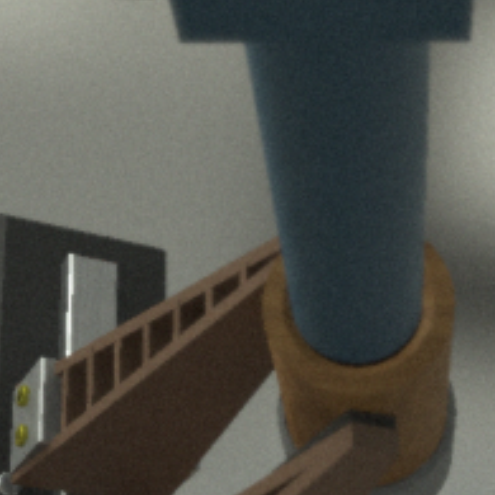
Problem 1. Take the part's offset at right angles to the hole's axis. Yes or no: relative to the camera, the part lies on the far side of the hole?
No
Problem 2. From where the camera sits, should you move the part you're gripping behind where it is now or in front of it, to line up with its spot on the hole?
Behind
